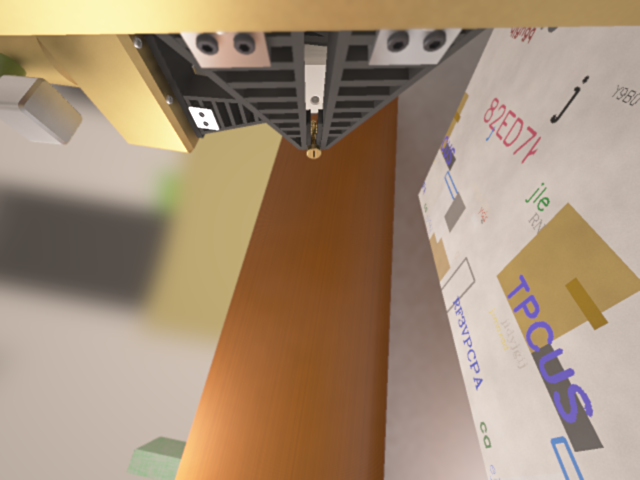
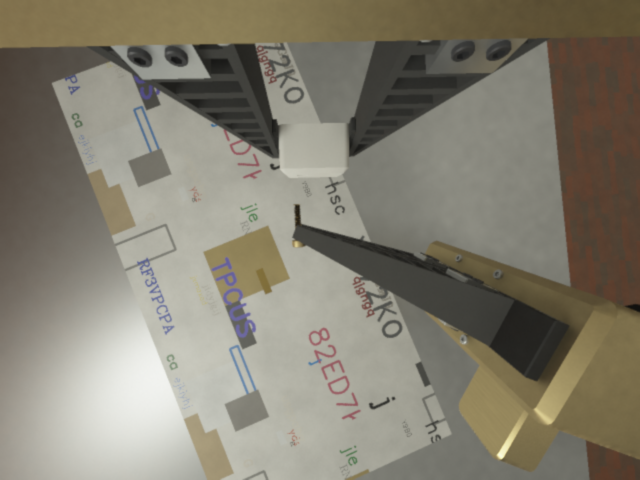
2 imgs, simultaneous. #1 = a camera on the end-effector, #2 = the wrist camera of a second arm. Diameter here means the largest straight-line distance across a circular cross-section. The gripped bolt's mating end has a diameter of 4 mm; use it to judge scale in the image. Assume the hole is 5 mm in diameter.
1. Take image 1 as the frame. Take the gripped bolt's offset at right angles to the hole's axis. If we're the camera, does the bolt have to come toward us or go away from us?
toward us
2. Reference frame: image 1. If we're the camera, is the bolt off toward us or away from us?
away from us
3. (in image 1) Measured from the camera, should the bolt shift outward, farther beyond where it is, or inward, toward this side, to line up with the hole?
Inward
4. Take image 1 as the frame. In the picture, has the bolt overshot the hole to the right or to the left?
It has overshot to the left.
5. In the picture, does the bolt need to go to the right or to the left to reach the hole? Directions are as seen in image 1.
It needs to go to the right.
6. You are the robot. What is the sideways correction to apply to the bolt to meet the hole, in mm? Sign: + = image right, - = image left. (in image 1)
+2 mm
